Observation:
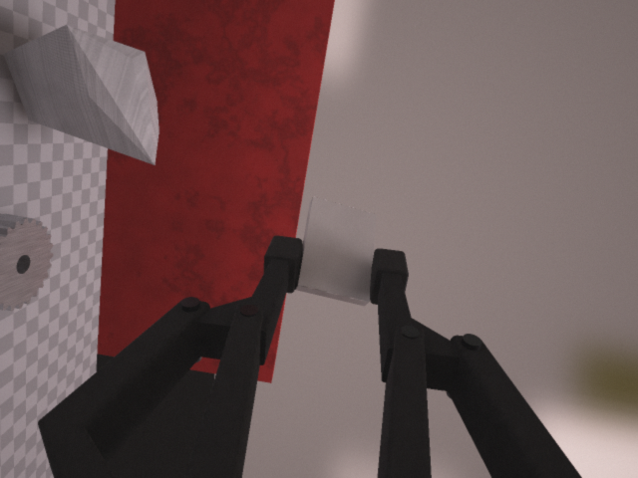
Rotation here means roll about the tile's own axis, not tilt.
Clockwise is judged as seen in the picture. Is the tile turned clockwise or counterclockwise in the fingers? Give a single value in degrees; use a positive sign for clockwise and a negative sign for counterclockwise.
15
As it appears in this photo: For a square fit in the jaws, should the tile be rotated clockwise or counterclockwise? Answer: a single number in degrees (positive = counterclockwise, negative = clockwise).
15
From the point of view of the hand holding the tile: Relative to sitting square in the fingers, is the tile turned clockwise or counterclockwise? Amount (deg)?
15 degrees clockwise
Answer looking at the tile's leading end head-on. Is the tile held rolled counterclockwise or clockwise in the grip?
counterclockwise
